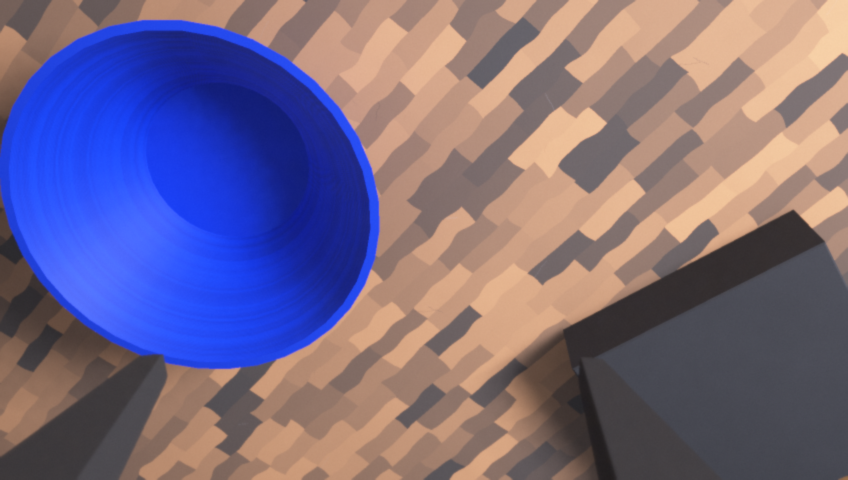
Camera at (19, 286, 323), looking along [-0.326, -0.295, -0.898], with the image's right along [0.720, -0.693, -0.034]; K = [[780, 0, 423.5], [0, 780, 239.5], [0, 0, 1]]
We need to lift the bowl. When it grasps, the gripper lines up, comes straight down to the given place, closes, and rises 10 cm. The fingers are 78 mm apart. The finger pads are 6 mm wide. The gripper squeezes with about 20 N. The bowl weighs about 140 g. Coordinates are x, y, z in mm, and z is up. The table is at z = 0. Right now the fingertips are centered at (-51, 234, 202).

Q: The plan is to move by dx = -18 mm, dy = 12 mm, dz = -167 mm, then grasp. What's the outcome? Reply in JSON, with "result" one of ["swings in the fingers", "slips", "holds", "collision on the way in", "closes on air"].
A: {"result": "swings in the fingers"}
